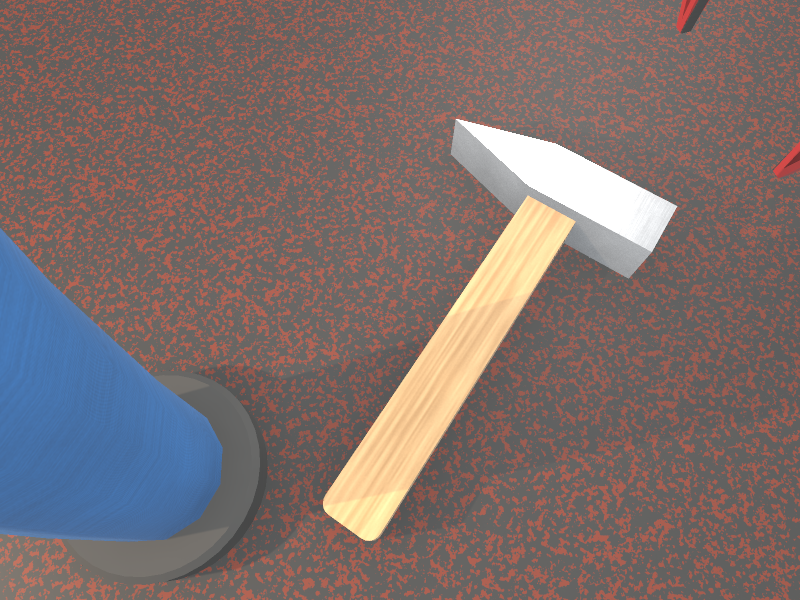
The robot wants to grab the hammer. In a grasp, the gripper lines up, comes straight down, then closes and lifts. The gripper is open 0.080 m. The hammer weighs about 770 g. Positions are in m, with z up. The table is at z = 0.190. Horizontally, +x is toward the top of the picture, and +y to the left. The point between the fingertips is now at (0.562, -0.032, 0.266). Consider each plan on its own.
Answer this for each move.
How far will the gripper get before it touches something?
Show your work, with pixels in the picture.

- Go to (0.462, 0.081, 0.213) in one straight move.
Path of the gripper's tip: (729, 96) to (473, 344)
Height above the table: 0.076 m to 0.023 m
Nothing is in the way.
Answer: All the way

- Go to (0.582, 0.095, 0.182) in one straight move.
Path of the gripper's tip: (729, 96) to (432, 167)
Height above the table: 0.076 m to -0.008 m
After 0.084 m, a finger hits the hammer at (585, 201).
Answer: About 0.084 m

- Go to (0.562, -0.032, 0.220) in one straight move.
Path of the gripper's tip: (729, 96) to (682, 159)
Height above the table: 0.076 m to 0.030 m
Nothing is in the way.
Answer: All the way
